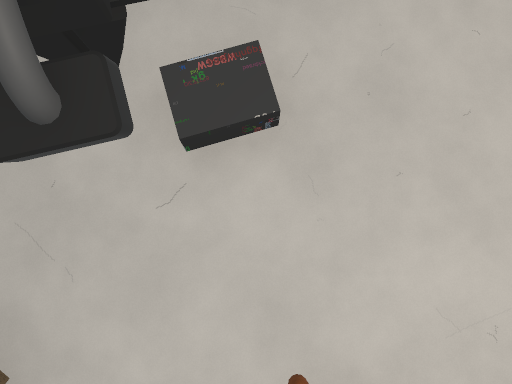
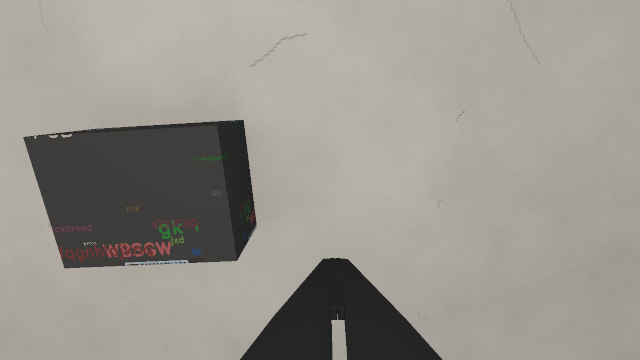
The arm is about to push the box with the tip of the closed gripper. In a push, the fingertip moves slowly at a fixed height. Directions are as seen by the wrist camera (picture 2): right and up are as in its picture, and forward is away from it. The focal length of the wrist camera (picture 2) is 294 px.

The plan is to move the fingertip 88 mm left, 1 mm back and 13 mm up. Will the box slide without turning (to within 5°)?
No.

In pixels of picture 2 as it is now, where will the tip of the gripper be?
(125, 233)

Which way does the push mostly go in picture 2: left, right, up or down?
left

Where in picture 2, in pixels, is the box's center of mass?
(159, 189)

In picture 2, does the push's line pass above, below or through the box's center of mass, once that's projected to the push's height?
Below it

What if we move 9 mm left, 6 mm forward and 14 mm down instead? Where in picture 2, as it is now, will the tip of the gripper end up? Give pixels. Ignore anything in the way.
(313, 289)
